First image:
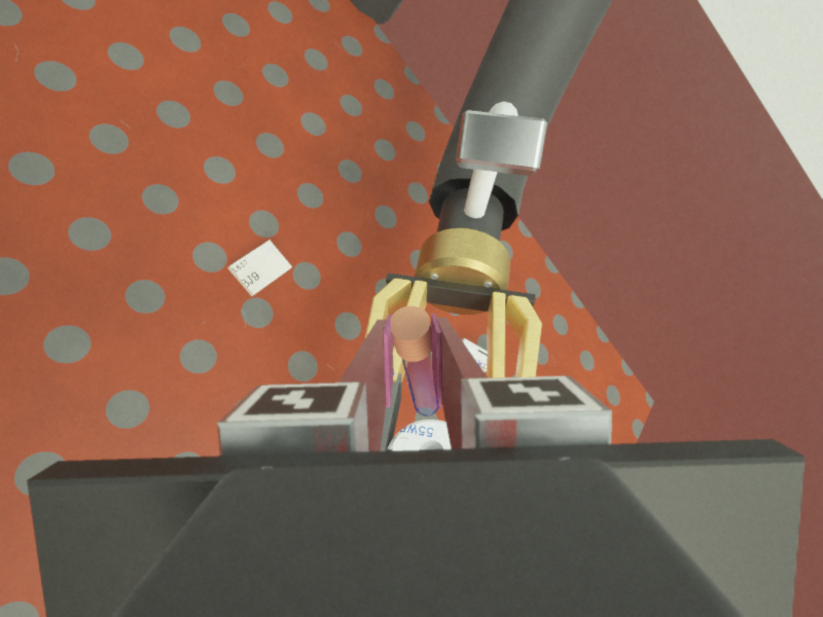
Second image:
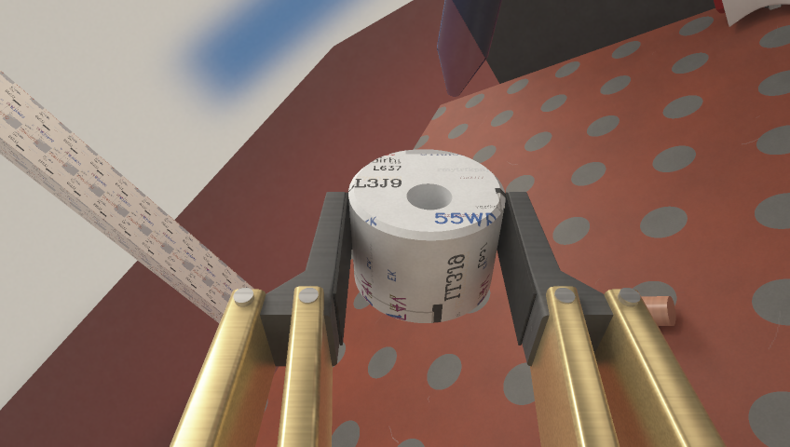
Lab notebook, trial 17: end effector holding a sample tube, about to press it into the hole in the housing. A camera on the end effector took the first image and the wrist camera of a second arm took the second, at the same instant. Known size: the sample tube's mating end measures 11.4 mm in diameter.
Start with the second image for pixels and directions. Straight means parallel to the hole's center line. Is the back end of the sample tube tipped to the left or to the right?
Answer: right
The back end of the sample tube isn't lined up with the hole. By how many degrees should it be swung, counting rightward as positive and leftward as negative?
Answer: -7°
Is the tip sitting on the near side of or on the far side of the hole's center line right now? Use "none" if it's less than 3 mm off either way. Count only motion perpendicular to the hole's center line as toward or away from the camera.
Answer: near side
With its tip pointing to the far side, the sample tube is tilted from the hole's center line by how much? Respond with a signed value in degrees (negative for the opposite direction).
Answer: 3
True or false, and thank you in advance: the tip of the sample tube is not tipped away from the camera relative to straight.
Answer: False
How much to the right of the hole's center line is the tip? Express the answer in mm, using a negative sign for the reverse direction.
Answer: 4.5
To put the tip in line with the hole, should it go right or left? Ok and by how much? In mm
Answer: 4.5 mm left
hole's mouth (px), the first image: (431, 453)
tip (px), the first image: (428, 413)
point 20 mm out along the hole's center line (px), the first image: (432, 443)
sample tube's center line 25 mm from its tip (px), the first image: (423, 389)
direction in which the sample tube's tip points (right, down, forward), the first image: [0.11, 0.57, 0.82]
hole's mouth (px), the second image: (429, 196)
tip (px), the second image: (453, 93)
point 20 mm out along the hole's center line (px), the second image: (432, 135)
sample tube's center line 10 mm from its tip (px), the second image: (462, 52)
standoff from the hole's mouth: 35.6 mm
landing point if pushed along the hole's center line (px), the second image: (443, 215)
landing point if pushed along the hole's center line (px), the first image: (427, 434)
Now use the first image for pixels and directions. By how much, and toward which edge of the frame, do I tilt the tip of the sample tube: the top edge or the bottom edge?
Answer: 5° toward the top edge
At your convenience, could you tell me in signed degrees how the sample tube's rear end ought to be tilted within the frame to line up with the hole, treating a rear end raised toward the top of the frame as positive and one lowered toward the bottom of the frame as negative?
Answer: -5°
